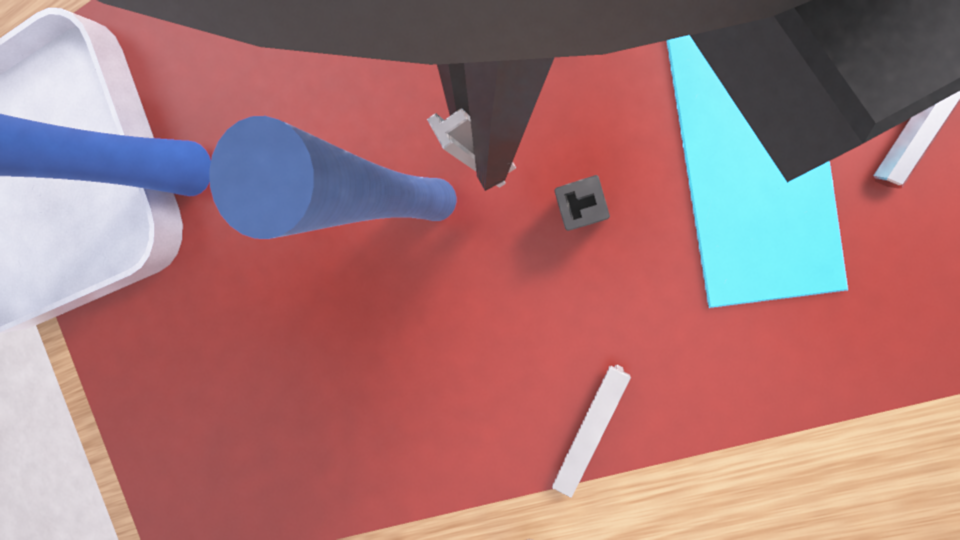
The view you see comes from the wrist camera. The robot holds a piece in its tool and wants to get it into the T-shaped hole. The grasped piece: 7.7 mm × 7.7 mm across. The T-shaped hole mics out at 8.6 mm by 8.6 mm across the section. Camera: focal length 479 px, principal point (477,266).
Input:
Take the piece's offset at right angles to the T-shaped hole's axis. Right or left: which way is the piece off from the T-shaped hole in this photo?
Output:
It's off to the left.

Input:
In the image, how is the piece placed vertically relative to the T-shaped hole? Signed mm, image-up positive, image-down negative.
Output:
+10.3 mm

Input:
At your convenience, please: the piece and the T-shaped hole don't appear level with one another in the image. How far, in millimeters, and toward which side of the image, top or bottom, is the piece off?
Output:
Toward the top, 10.3 mm

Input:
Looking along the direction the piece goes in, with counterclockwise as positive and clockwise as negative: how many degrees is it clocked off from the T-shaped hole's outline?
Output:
14°

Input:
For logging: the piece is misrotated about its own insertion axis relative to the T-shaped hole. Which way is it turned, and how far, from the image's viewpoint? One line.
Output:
counterclockwise 14 degrees

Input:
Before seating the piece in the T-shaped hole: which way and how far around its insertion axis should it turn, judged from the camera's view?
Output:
clockwise 14°

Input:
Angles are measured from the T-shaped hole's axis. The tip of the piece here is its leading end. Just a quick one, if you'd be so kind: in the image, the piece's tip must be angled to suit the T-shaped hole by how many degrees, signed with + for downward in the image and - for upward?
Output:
-5°

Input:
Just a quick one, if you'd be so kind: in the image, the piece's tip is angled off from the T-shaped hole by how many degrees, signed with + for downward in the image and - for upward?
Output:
+5°

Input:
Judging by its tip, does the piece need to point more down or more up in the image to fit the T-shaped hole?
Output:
up

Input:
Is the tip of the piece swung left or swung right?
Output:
It's swung right.

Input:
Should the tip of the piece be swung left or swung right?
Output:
It should be swung left.

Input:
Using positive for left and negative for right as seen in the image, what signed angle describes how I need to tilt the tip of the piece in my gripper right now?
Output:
2°
